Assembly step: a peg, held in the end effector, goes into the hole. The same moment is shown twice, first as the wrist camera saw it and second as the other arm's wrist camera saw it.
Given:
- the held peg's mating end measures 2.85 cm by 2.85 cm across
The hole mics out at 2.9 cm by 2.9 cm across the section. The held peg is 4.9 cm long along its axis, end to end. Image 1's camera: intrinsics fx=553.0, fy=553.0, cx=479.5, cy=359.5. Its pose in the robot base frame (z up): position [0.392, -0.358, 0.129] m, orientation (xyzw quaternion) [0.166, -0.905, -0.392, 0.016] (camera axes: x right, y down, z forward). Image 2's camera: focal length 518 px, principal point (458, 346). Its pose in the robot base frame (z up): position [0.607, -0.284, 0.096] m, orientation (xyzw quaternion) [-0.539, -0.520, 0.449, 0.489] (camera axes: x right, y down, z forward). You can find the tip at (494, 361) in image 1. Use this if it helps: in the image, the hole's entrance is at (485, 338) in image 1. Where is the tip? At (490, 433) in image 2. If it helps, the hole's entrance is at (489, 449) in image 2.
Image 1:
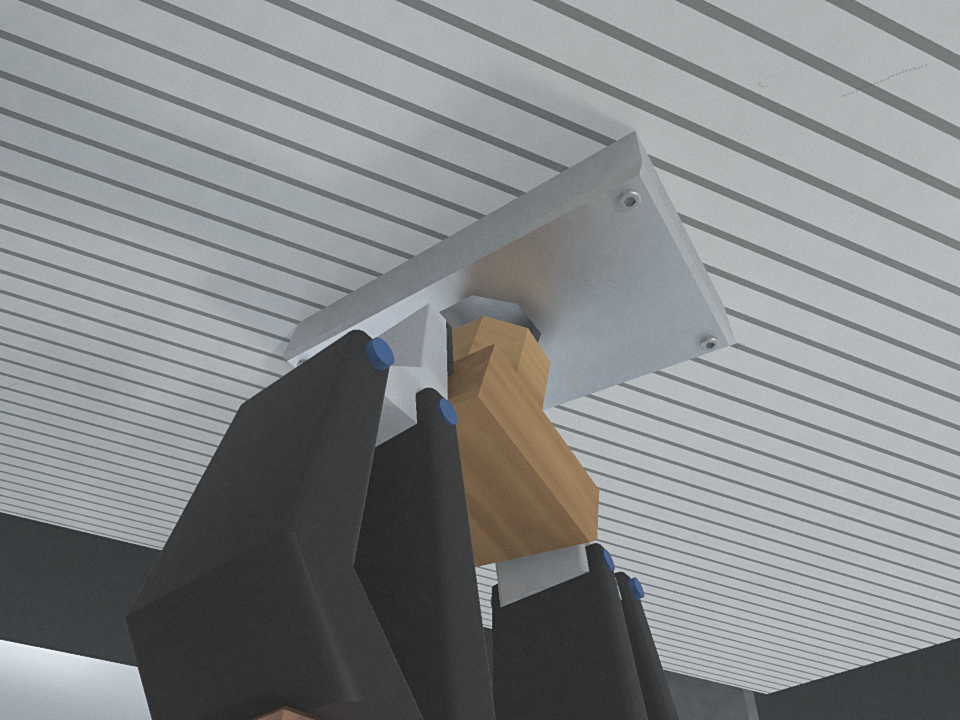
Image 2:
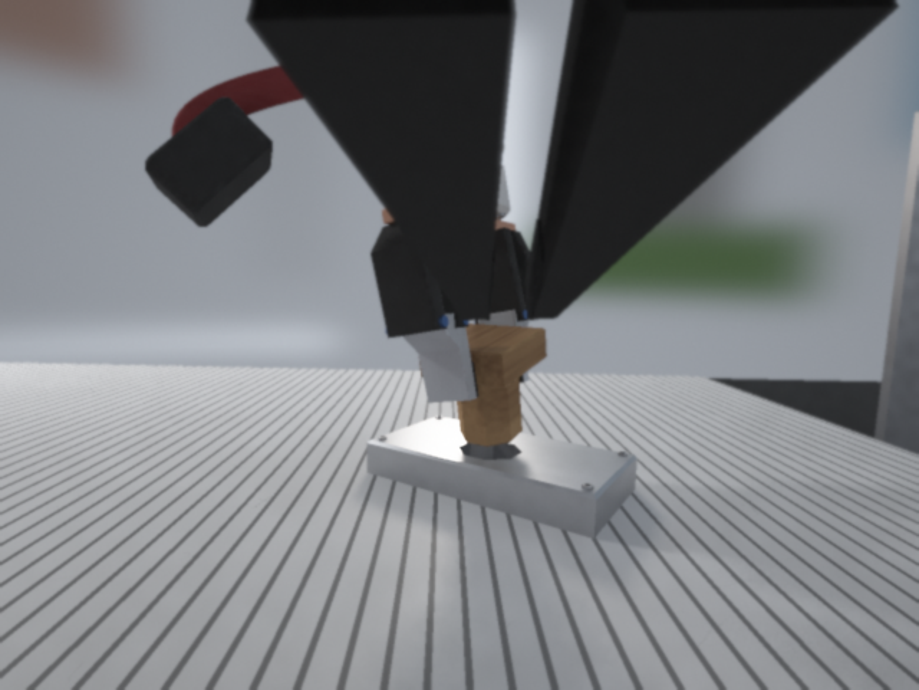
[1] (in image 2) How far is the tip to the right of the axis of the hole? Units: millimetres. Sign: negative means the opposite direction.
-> 0
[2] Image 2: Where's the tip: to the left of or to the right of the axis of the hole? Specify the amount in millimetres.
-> 0 mm
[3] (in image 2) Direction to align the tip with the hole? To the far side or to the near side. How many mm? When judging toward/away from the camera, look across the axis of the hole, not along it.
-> near side, 4 mm
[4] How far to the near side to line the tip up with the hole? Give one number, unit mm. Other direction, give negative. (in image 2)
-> 4
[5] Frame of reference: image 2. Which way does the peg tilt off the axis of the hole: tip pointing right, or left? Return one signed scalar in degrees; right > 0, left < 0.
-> 6
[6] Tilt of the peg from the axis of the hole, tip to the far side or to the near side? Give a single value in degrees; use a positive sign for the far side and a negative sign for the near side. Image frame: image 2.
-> 10
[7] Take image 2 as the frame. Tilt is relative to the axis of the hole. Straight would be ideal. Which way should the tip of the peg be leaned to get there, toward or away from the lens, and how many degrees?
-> Toward the lens, 10°
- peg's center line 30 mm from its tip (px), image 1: (471, 437)
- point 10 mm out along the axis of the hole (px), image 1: (481, 364)
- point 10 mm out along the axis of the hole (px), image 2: (490, 429)
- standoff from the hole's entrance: 7 mm
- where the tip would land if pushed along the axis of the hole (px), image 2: (490, 447)
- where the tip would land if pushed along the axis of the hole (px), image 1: (497, 344)
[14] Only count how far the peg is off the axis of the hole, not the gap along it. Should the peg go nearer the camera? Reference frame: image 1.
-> Yes
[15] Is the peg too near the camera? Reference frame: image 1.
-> No
